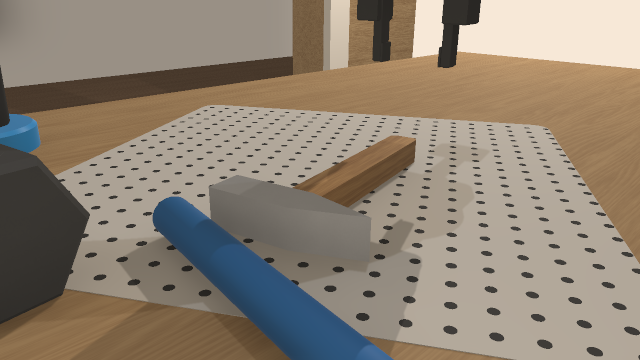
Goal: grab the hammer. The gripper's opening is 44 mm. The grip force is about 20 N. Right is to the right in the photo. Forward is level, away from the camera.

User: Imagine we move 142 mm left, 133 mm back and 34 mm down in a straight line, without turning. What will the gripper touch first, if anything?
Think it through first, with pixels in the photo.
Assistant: Path of the gripper's tip: (412, 63) to (176, 163)
Height above the table: 75 mm to 41 mm
Nothing is in the way.
Answer: Nothing
